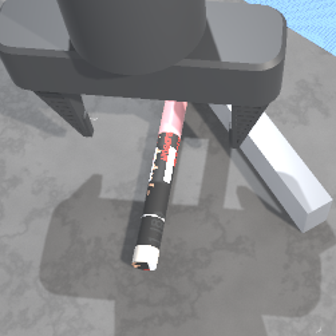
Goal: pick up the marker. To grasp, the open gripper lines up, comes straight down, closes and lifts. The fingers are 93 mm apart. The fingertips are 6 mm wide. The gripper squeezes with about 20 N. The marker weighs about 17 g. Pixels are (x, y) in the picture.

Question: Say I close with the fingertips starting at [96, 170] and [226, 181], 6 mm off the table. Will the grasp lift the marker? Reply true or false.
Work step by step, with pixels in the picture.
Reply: Way in: clear.
The fingers overlap it by 10 mm from their tips.
Width at the pads: 15 mm
Once gripped, the pads press on it head-on.
Weight: about 17 g
Center of mass: [162, 172], 1 mm horizontally from the middle of where it's gripped
The pads can hold that.
Answer: true
